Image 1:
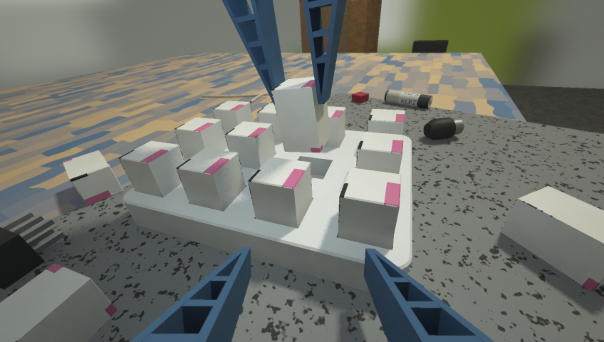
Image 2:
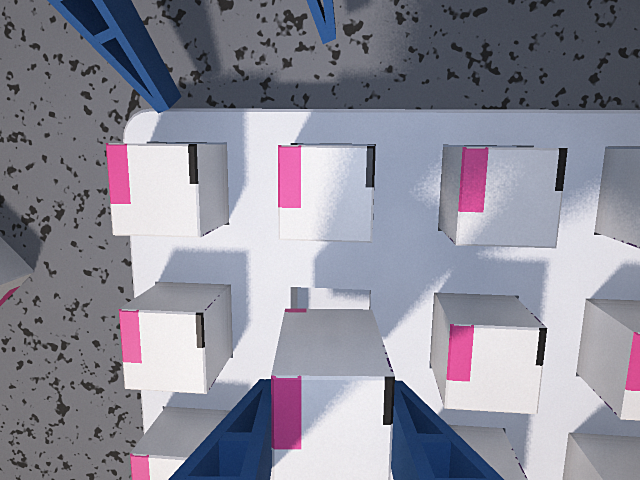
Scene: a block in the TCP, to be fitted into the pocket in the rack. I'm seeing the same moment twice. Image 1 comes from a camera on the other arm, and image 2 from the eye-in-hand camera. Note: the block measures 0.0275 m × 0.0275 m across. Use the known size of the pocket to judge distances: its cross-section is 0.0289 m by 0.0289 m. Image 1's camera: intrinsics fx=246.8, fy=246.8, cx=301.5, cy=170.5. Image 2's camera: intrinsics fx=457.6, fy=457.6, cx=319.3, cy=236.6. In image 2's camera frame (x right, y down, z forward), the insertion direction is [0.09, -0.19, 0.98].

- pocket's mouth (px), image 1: (310, 166)
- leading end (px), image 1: (308, 144)
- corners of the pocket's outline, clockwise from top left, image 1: (300, 155), (333, 160), (323, 179), (286, 173)
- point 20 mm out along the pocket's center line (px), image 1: (309, 144)
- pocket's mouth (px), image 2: (329, 326)
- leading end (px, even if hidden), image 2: (327, 348)
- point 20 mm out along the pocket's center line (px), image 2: (325, 350)
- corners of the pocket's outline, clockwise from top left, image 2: (290, 286), (370, 289), (368, 365), (290, 361)
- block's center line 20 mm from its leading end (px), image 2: (329, 379)
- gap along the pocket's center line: 20.1 mm
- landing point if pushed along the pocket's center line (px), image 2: (332, 325)
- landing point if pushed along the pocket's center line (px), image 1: (309, 166)
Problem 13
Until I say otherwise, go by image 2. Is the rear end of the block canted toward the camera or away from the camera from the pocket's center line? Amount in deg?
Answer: 1° toward
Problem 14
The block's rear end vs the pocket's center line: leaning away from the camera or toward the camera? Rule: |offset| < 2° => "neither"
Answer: neither
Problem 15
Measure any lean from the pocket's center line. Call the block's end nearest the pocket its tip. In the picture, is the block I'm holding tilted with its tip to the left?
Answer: Yes
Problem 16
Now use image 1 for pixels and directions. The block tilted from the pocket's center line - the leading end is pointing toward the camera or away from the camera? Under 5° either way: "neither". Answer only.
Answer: neither
